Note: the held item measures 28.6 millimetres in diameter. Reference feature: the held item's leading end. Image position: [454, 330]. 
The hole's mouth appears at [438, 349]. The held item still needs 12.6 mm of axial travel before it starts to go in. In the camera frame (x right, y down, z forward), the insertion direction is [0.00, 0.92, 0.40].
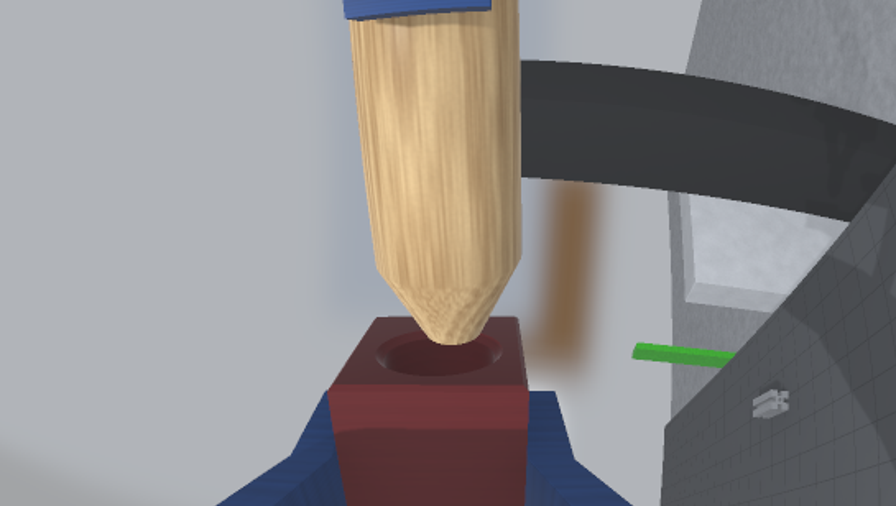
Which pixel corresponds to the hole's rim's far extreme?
[438, 331]
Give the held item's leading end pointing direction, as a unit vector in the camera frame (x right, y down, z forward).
[0.03, 0.81, 0.58]
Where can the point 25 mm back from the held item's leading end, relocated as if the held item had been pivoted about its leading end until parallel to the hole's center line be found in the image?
[451, 211]
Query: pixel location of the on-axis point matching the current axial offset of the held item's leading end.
[437, 303]
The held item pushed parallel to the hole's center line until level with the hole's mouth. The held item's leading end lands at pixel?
[455, 383]
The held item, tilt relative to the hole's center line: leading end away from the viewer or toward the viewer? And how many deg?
12° away
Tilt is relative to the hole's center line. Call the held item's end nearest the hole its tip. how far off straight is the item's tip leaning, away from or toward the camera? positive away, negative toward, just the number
+12°
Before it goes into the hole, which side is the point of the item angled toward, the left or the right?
It's angled toward the right.
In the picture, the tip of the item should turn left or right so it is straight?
left
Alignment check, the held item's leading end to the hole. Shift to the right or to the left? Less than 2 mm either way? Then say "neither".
Left
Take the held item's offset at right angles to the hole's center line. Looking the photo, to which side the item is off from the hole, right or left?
Right
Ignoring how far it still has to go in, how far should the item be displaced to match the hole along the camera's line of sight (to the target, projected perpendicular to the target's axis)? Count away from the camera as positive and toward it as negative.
+21 mm
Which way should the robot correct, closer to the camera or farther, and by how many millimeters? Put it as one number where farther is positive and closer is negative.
+21 mm
